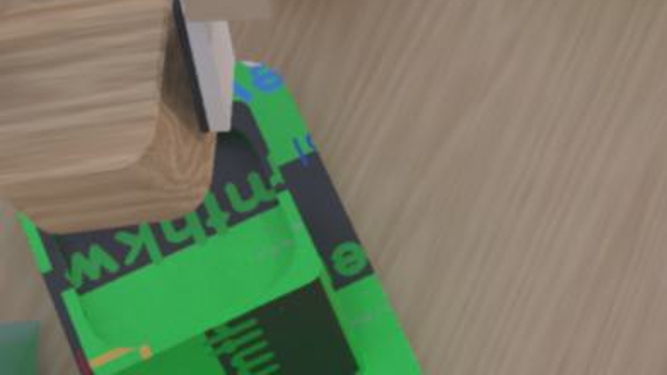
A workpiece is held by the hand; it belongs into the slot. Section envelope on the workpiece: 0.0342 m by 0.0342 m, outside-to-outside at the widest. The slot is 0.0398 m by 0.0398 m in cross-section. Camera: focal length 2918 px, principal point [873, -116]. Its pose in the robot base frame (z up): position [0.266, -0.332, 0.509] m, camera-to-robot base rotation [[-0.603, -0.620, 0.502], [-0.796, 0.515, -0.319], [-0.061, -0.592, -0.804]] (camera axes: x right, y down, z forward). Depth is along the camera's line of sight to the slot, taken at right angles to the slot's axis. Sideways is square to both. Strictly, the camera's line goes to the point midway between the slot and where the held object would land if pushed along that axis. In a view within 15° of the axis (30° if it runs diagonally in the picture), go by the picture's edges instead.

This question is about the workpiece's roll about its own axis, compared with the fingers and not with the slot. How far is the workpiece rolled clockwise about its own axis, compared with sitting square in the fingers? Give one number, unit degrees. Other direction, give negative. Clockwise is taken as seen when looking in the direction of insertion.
3.4

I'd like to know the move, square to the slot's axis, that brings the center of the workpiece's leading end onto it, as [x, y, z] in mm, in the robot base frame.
[0.2, 0.8, 0.0]

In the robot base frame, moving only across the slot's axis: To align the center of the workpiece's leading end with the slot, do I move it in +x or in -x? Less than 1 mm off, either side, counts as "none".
none

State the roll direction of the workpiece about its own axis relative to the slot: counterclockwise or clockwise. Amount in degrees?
27.2° clockwise

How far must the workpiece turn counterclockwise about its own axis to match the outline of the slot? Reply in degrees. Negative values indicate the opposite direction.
27.2

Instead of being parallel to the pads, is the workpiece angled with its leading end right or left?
Right

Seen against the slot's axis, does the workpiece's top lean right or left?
Left

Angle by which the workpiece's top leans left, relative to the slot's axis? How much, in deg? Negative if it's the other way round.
12.4

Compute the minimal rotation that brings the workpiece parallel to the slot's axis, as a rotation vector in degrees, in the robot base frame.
[12, -2, 0]

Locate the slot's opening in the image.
[172, 233]

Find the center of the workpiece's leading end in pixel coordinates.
[129, 138]

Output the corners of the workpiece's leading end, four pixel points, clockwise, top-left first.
[55, 67], [224, 43], [206, 213], [32, 235]

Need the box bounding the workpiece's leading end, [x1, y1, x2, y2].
[32, 43, 224, 235]

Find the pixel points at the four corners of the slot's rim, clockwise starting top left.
[37, 197], [237, 108], [310, 270], [104, 365]

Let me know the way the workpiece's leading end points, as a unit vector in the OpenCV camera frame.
[0.25, 0.49, 0.84]

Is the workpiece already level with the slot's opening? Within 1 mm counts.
No

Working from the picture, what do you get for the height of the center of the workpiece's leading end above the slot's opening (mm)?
32.9

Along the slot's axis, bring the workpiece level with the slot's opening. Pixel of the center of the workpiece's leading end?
[176, 231]

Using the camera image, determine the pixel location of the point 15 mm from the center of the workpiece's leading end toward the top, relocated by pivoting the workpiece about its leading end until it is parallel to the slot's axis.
[106, 93]
